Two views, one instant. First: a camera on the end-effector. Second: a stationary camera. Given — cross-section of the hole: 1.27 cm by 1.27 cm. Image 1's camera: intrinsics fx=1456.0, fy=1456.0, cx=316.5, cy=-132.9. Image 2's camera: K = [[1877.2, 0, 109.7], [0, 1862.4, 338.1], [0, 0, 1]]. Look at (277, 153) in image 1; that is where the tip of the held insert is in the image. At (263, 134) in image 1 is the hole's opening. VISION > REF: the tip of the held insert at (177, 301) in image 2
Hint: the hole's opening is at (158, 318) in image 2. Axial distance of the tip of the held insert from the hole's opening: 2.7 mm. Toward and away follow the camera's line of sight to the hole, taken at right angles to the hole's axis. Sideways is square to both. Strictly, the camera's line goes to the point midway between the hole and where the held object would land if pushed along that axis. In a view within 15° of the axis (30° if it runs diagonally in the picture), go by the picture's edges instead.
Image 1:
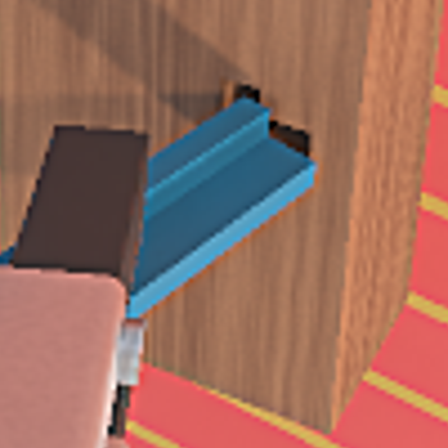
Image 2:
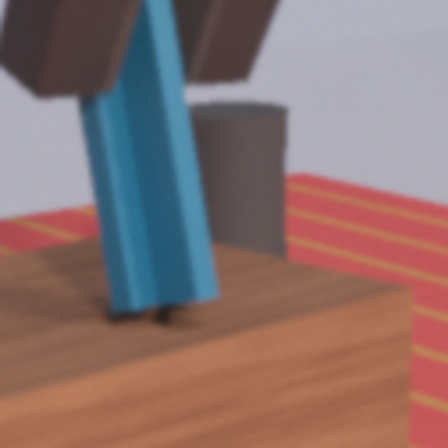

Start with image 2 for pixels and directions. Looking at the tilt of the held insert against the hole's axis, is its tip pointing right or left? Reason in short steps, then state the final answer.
Tip at (177, 301)
30 mm back along its center line: (135, 54)
If it were straight, that would be at (175, 52)
The difference has a component of 39.5 px left
At about 8.56 px/mm, that's 39.5 / 8.56 = 4.6 mm
Its tail end leans asin(4.6 / 30) = 9° that way, so its tip points right
So: Right

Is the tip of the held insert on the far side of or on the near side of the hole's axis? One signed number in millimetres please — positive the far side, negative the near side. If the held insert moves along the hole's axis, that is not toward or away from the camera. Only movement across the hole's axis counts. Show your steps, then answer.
Image 2: tip at (177, 301), hole at (158, 318)
Image 1: tip at (277, 153), hole at (263, 134)
Let g be the gap along the axis, d the offset away from image 2's camera, and s the offset to the right in image 2
s ≈ 2.3 mm
In image 2 it looks 2.0 mm out along the axis: 0.96 g + 0.26 d = 2.0
In image 1 it looks 2.7 mm across the axis (right is positive): -0.97 d + 0.24 s = 2.7
Solving: g = 2.7 mm, d = -2.2 mm
So: -2.2

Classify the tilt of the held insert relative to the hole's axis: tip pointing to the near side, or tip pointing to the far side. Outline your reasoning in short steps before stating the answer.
If it were straight, the held insert would be seen about 75° from end-on
It's seen about 85° from end-on
Its tail end leans 85 - 75 = 10° to the far side, so its tip points to the near side
So: Near side

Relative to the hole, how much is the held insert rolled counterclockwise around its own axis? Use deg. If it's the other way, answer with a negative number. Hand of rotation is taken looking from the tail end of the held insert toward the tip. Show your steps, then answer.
Across its tip, its midline runs from (142, 309) to (210, 293)
Matched to the hole, that would run from (143, 309) to (210, 293)
So it's rolled about 1° clockwise
So: -1

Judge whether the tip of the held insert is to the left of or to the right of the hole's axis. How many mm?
Right, 2.3 mm
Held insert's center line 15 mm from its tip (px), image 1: (194, 212)
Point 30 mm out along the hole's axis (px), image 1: (139, 281)
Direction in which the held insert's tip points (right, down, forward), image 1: [0.60, -0.29, 0.74]
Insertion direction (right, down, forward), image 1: [0.40, -0.36, 0.84]
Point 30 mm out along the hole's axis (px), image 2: (155, 72)
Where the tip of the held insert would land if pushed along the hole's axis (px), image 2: (177, 322)
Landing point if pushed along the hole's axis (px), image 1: (287, 141)
